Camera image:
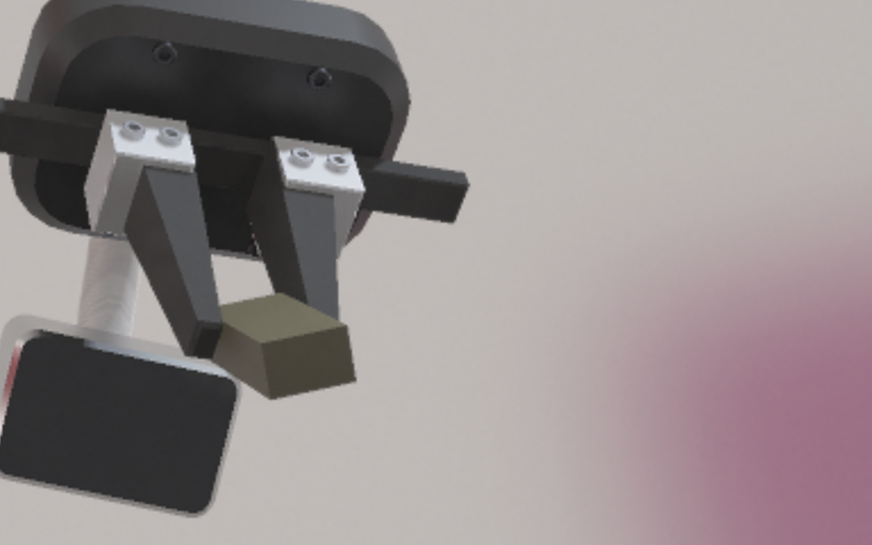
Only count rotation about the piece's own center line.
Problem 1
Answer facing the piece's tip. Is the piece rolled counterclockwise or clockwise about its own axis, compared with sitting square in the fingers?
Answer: Counterclockwise
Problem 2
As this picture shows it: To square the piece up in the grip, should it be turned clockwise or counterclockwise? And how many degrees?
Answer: 20° clockwise
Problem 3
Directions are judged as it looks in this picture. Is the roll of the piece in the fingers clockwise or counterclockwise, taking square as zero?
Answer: Counterclockwise
